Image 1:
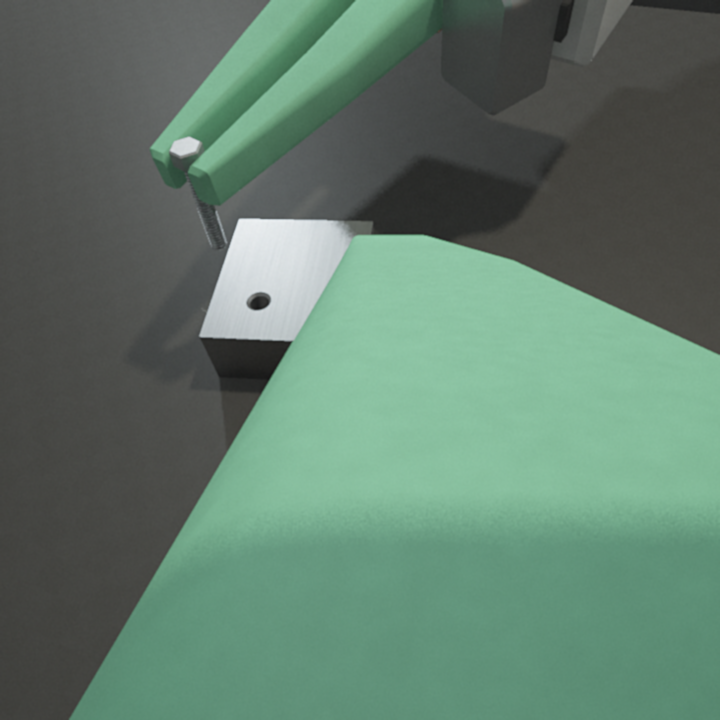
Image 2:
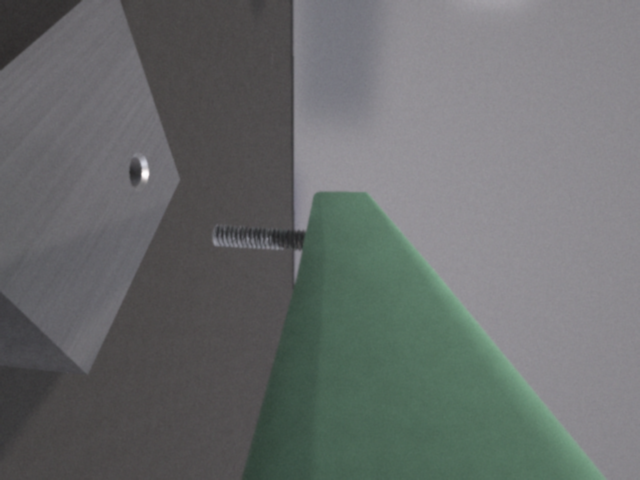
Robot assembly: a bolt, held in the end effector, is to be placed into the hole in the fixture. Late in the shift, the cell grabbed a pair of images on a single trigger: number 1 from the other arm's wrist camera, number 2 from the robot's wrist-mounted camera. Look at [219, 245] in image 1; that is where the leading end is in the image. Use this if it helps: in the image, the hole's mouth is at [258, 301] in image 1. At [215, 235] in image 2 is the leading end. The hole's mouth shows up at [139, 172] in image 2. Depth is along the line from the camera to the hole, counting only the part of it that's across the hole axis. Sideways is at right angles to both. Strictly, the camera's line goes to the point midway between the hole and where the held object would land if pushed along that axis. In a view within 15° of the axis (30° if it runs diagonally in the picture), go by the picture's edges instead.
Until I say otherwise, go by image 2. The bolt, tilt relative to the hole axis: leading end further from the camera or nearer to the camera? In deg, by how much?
0.3° further
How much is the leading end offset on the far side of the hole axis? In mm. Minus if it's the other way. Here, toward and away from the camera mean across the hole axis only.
+3
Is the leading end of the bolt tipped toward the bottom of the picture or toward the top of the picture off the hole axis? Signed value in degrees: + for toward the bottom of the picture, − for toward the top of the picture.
+1.3
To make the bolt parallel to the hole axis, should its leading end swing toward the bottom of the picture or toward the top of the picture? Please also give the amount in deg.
1.3° up
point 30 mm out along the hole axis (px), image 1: [235, 230]
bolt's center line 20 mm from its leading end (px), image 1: [201, 193]
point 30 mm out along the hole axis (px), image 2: [275, 182]
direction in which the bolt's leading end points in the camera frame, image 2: [-1.00, -0.06, 0.08]
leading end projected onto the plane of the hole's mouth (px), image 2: [141, 229]
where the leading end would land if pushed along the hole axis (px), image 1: [233, 283]
